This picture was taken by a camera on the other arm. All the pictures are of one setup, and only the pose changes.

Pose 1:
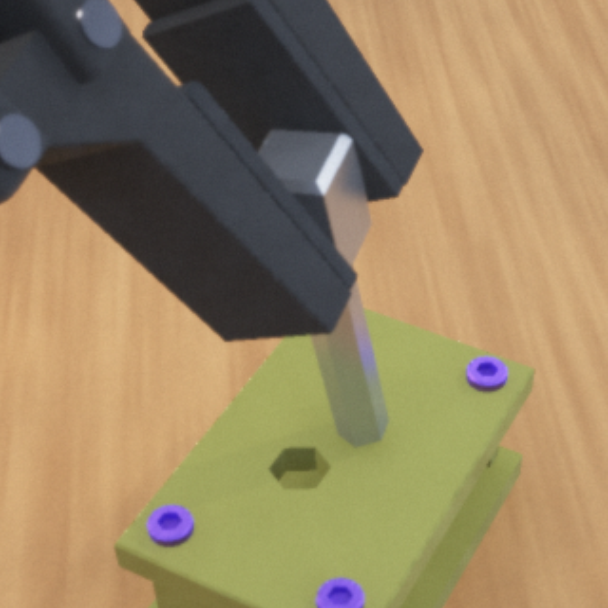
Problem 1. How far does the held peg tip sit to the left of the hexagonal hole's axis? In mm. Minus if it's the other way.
-9.1

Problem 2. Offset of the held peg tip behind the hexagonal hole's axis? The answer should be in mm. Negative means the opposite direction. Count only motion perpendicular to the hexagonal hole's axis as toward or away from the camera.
+6.3

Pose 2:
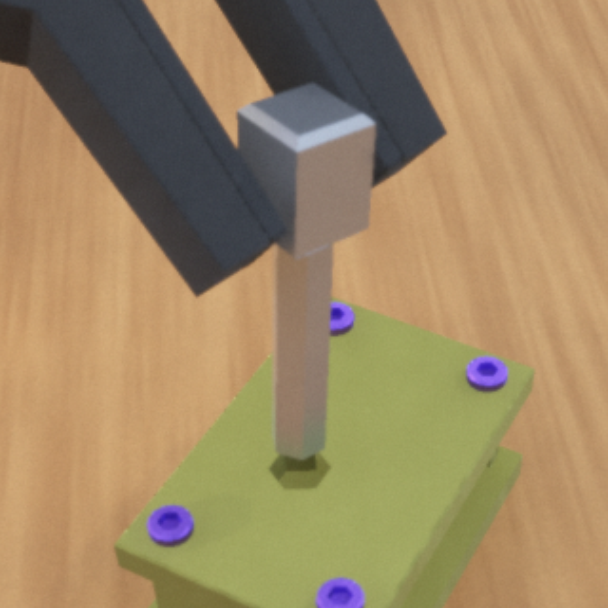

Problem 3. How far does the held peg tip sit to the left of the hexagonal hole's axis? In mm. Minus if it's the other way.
0.0

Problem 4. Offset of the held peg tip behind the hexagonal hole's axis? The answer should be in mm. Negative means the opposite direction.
-3.4

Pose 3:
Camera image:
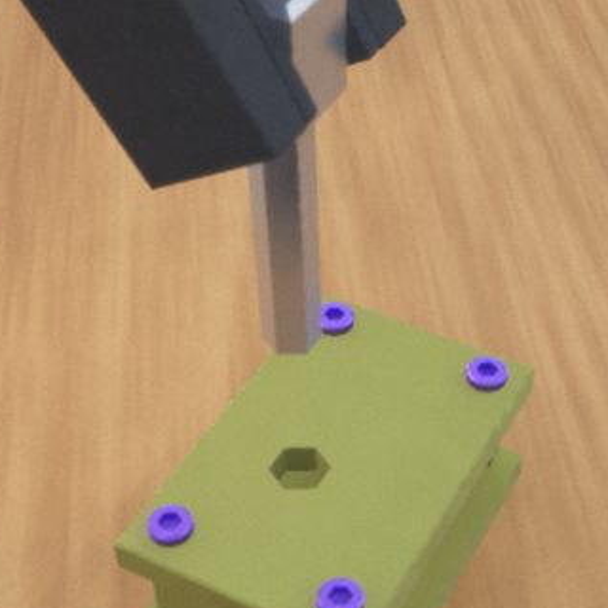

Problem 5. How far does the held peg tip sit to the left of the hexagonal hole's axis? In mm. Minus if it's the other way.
0.0

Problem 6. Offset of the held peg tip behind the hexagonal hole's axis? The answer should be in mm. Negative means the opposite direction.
0.0

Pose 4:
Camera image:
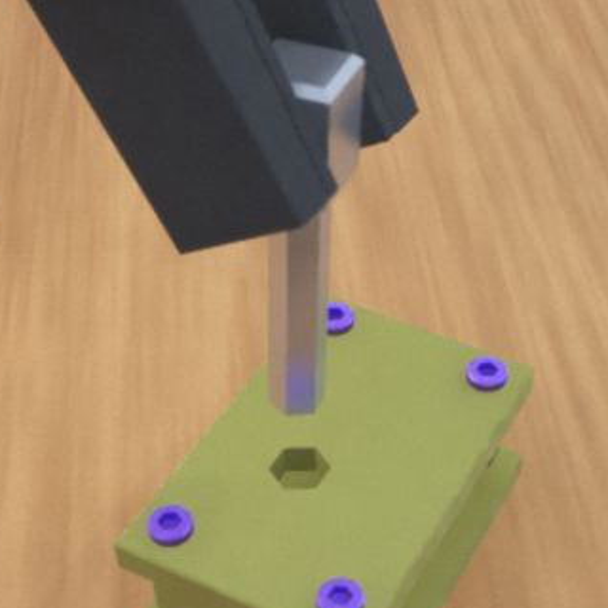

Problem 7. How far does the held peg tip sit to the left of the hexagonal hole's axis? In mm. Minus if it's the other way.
-0.1

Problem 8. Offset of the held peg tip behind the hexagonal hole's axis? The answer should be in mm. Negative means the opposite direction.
+1.5

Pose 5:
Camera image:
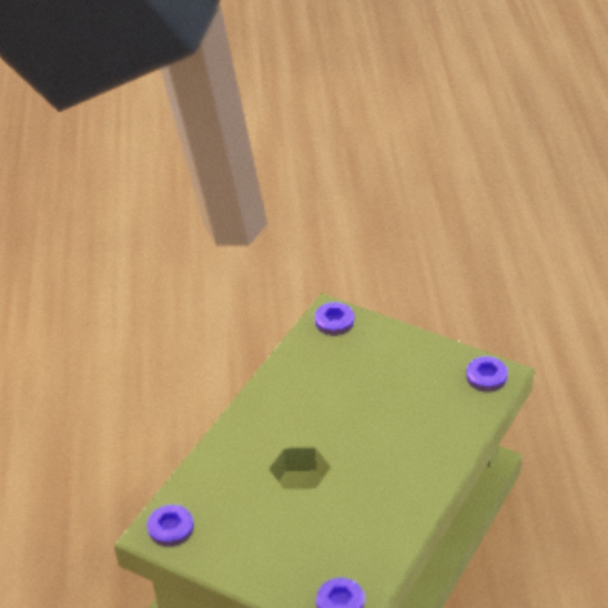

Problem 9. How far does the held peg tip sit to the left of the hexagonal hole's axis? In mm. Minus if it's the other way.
+5.6

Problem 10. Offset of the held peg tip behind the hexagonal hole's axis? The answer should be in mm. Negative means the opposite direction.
+2.7

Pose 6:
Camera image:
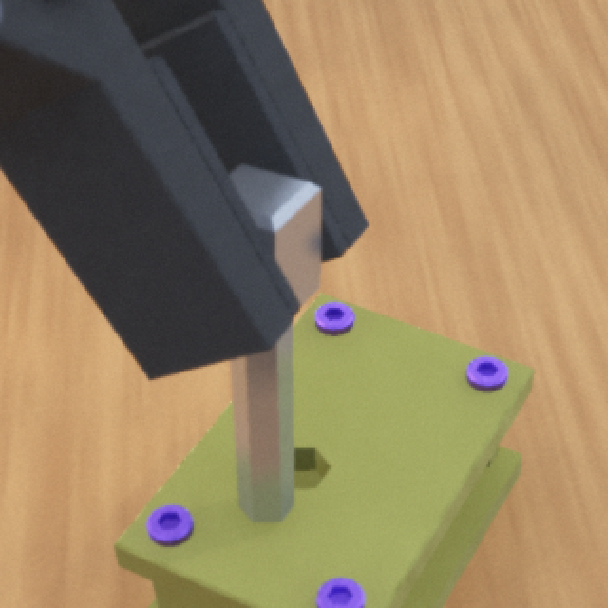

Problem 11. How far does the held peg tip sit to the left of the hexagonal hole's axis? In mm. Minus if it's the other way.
+4.9

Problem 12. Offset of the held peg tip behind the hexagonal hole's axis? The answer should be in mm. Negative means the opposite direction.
-7.1

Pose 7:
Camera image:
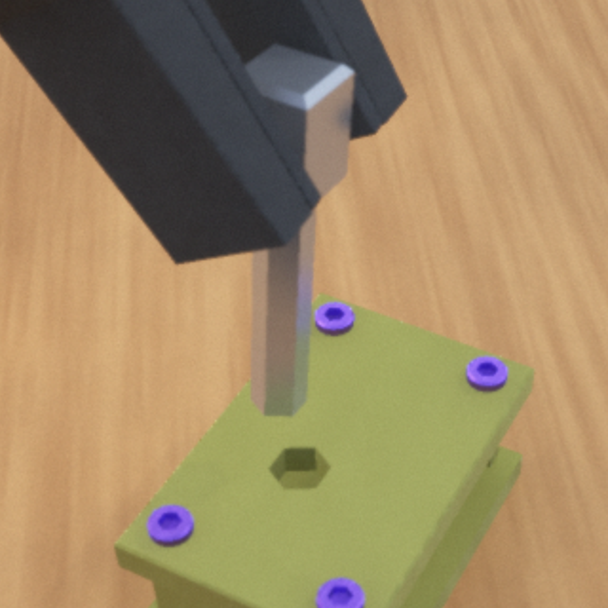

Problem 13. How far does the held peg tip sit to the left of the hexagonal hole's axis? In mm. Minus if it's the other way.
+2.3

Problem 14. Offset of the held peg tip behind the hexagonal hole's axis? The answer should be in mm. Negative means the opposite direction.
+3.1
